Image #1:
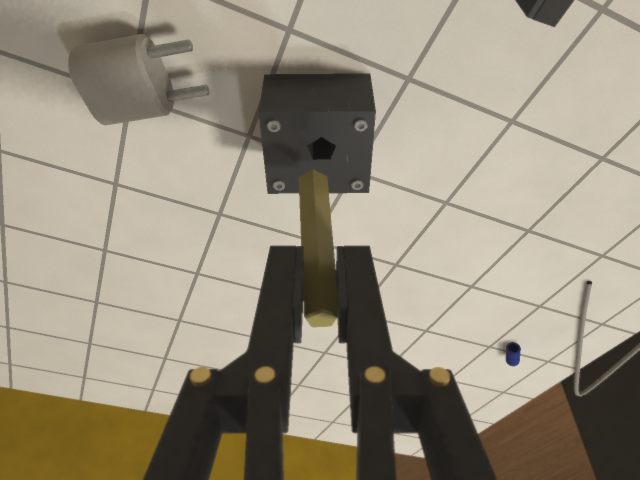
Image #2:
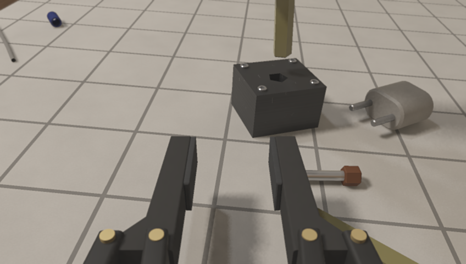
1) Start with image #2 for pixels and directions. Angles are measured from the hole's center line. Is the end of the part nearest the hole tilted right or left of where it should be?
right

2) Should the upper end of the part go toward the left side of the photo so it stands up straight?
No

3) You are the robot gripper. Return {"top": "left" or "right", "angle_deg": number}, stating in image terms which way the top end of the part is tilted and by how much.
{"top": "left", "angle_deg": 5}

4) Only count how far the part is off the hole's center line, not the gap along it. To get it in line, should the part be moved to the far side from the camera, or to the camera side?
To the camera side, 6.6 mm.

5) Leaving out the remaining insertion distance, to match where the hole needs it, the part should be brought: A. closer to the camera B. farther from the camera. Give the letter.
A

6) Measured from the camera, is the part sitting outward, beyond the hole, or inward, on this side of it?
Outward

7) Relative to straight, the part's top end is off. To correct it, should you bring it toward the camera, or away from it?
toward
